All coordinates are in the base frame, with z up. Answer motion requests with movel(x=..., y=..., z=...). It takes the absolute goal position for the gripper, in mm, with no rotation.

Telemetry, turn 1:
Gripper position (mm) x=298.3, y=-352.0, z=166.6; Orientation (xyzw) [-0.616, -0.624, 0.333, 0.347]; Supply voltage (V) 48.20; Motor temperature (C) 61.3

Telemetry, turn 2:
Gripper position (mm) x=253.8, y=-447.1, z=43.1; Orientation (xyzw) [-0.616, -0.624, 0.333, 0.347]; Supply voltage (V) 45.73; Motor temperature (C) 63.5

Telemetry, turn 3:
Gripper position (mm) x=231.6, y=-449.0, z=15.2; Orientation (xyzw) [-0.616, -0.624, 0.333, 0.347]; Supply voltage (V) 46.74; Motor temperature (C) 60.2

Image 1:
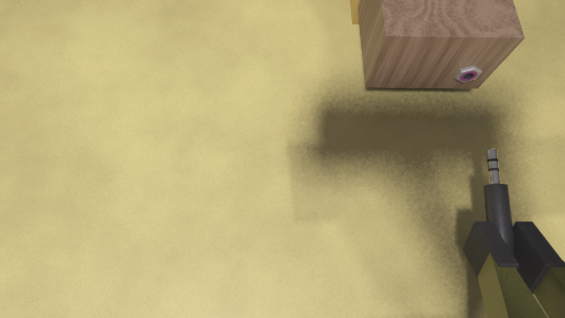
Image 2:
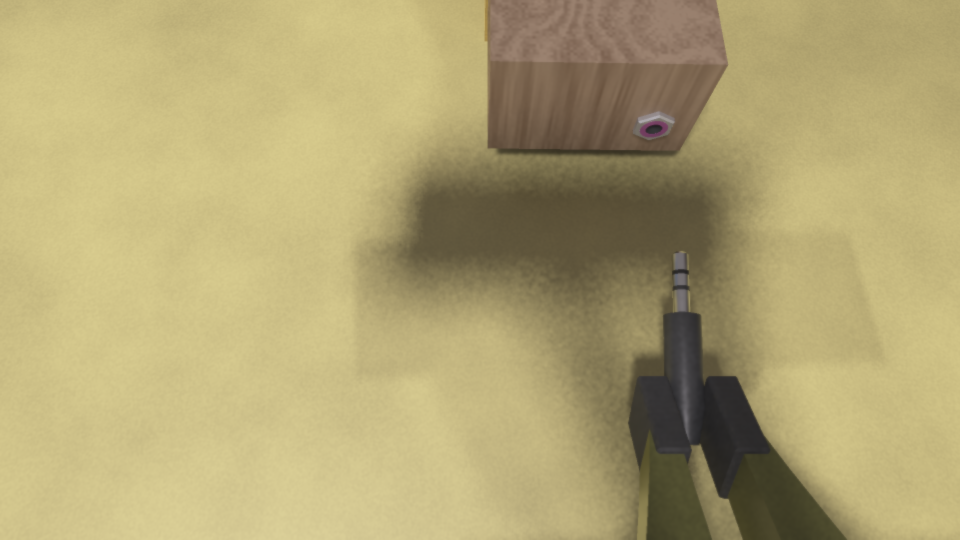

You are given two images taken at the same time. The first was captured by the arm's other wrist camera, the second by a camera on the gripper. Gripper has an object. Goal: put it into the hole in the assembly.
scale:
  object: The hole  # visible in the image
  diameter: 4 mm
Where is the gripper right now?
x=231.6, y=-449.0, z=15.2
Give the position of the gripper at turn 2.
x=253.8, y=-447.1, z=43.1
